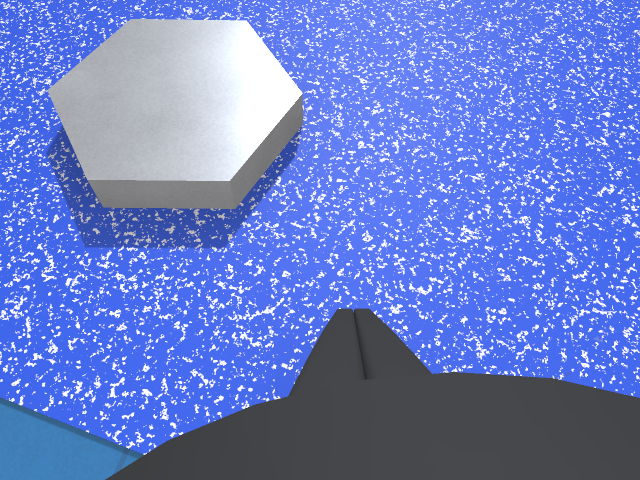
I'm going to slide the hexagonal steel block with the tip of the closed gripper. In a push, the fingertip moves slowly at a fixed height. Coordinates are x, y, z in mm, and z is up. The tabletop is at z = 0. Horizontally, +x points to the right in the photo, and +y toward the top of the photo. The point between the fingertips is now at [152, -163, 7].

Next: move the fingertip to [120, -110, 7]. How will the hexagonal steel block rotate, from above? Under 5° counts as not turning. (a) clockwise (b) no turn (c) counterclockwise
b

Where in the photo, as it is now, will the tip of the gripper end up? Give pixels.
[232, 150]
